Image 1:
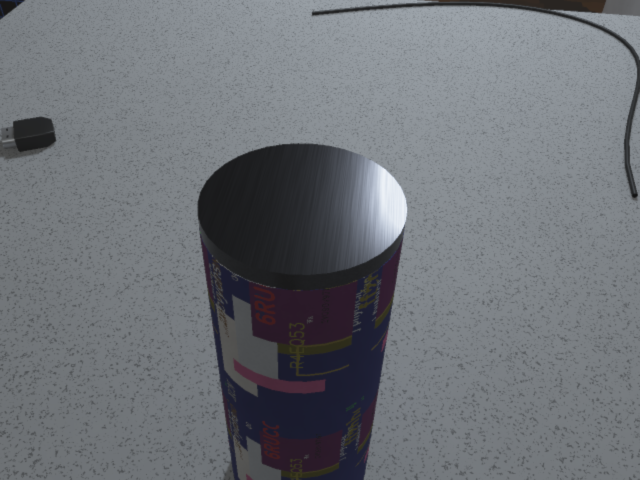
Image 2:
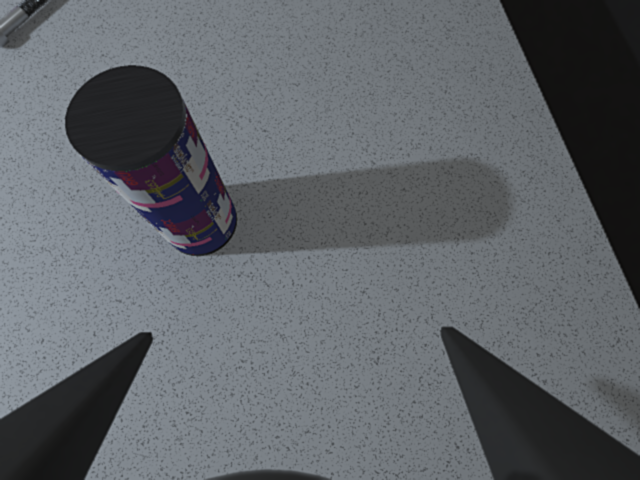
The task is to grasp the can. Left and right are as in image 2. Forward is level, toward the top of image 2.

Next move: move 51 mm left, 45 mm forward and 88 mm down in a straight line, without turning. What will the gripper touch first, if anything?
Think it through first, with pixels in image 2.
Path of the gripper's tip: (296, 333) to (215, 273)
Height above the table: 150 mm to 63 mm
Nothing is in the way.
Answer: Nothing
